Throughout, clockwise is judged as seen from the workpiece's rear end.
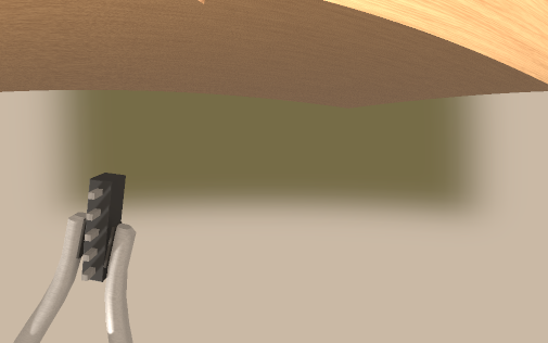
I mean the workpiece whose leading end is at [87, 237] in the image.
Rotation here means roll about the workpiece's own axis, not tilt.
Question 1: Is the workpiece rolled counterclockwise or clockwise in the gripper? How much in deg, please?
clockwise, 7 deg

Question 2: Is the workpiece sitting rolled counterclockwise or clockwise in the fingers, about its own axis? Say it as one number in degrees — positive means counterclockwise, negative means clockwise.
-7
